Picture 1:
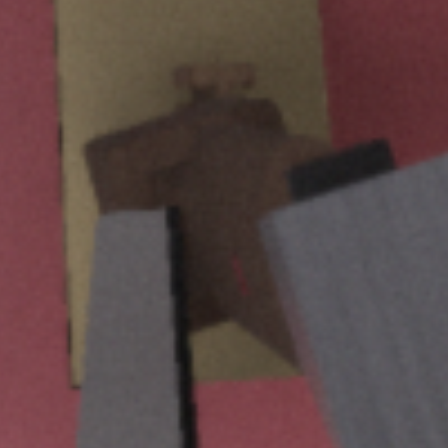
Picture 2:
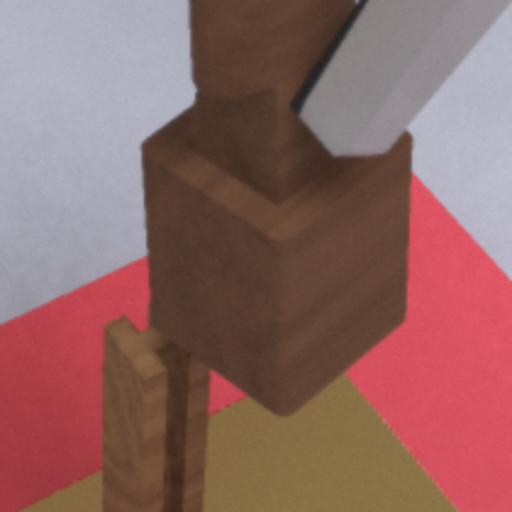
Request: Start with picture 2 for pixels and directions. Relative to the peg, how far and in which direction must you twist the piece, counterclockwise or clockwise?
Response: Twist it 13° clockwise.

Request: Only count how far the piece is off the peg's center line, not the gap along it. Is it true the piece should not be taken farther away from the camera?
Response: Yes

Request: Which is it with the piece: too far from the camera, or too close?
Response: Too far from the camera, 1.3 mm.

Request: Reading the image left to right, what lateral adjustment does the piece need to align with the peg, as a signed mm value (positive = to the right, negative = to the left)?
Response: -10.6 mm

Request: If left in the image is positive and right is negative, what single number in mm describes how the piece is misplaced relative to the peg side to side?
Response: -10.6 mm

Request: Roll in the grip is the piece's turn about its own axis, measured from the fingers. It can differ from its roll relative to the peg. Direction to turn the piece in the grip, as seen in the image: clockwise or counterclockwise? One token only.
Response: clockwise

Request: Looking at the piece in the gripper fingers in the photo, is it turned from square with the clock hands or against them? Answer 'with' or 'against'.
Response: against

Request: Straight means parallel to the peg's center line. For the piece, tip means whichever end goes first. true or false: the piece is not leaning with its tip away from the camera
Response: true

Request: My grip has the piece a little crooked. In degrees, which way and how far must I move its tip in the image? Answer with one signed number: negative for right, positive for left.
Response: 4°

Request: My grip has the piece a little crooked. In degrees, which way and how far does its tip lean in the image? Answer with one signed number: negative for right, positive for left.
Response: -4°

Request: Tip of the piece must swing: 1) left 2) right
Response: 1
